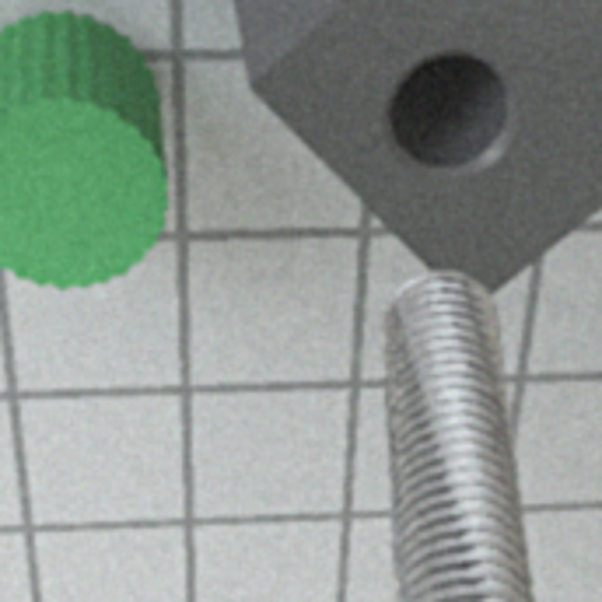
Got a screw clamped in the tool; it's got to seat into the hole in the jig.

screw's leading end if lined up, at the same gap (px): (497, 243)
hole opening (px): (451, 116)
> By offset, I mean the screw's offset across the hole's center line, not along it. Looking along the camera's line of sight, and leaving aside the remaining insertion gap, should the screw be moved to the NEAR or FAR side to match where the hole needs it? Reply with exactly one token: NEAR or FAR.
NEAR
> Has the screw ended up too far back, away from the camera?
Yes
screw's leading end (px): (439, 317)
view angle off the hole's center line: 28.1°
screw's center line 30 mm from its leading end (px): (456, 515)
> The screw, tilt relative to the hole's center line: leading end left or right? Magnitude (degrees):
right, 6.7°
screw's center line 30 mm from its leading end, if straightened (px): (494, 503)
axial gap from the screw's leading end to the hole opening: 27.0 mm
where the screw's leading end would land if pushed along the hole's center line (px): (400, 186)
